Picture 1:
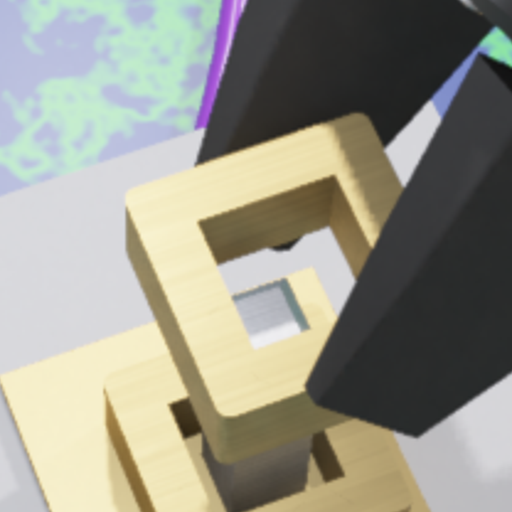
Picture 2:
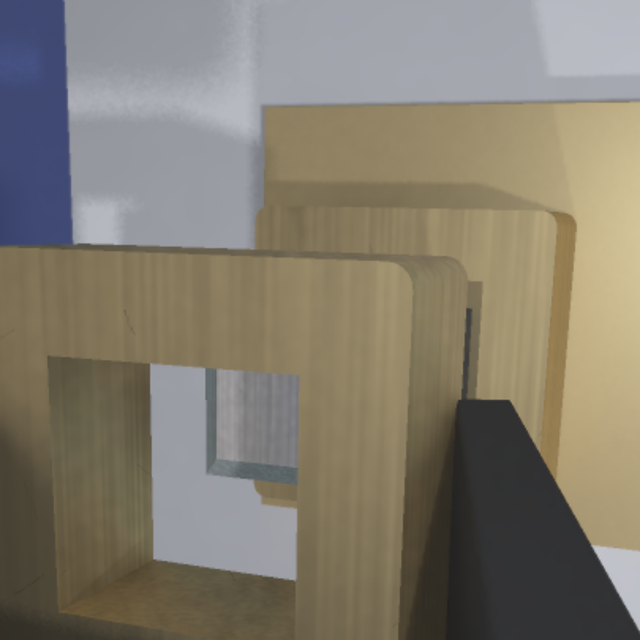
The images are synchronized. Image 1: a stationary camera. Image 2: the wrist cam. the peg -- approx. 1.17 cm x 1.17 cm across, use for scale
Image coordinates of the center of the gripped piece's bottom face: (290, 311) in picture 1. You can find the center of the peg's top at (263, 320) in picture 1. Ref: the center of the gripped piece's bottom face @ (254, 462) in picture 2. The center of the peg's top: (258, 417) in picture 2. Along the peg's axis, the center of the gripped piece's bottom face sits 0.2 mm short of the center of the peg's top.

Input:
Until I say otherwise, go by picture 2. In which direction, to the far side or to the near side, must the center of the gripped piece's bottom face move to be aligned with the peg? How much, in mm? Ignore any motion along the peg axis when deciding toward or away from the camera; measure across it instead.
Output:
near side, 2 mm
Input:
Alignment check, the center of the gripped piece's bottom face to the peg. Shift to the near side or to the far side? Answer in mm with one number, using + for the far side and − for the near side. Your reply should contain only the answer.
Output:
-2
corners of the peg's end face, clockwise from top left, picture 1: (225, 305), (279, 286), (302, 335), (248, 354)
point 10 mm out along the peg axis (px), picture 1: (266, 284)
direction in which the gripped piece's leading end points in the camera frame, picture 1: [0.03, 0.58, 0.81]
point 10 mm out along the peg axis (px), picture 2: (202, 439)
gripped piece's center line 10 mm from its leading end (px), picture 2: (198, 489)
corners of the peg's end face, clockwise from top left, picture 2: (216, 367), (302, 374), (300, 468), (216, 458)
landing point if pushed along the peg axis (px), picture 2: (255, 462)
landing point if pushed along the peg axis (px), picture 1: (290, 312)
